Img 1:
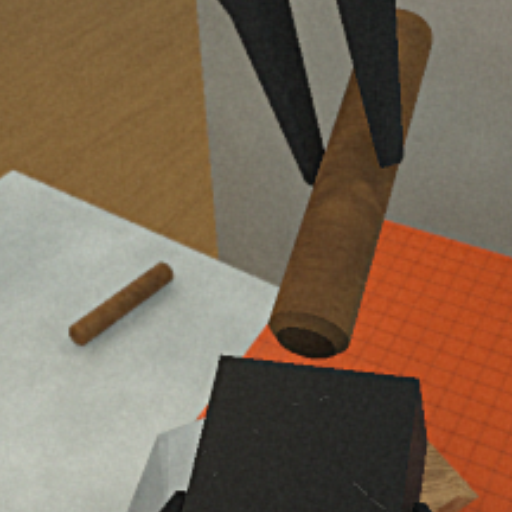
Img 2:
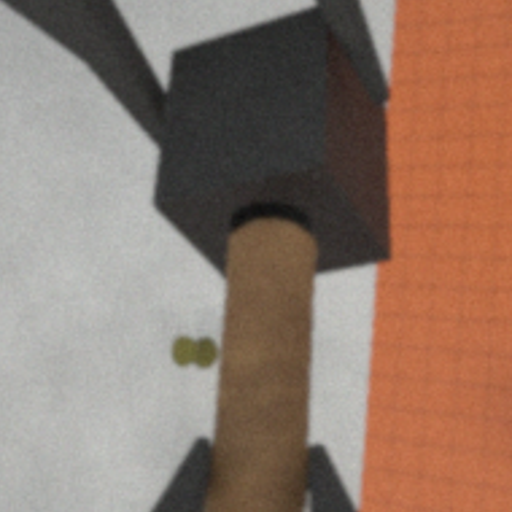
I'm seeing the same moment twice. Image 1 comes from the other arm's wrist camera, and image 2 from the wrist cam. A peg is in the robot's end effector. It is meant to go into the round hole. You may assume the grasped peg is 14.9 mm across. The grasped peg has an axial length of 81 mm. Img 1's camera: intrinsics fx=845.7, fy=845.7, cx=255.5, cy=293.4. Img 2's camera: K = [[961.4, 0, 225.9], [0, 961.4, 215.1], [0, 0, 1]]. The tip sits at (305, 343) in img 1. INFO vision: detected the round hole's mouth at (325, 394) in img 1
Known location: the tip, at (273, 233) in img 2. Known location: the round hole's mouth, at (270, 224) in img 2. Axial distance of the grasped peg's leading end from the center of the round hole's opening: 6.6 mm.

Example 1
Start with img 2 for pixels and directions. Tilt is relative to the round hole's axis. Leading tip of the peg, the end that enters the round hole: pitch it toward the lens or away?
Away

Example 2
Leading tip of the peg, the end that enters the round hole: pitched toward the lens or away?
Toward the lens

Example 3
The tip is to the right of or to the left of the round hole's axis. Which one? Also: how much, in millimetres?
Right, 1 mm

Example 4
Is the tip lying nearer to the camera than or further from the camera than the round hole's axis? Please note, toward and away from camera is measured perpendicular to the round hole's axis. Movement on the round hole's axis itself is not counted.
Nearer

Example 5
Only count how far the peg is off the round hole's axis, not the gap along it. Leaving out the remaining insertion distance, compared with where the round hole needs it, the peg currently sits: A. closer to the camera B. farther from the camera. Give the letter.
A

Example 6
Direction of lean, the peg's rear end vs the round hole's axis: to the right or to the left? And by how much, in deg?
Left, 1°

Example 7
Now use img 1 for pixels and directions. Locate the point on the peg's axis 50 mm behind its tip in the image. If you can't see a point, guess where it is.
(369, 132)

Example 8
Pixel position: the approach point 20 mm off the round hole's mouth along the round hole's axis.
(344, 294)

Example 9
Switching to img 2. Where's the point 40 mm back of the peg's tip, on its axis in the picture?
(259, 469)

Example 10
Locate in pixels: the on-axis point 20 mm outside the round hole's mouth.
(265, 323)

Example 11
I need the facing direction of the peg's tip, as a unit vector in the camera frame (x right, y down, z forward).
[0.08, -0.89, 0.45]

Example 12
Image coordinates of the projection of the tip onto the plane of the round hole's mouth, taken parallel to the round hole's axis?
(274, 202)

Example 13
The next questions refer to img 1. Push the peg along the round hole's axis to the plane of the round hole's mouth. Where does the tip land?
(298, 378)

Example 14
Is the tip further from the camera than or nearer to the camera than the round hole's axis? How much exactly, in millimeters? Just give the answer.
Nearer, 5 mm

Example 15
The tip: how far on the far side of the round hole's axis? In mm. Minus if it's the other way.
-5

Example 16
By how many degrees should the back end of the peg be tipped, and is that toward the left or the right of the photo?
5°, toward the left.

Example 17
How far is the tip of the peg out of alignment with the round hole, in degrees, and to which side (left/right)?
5 degrees, left
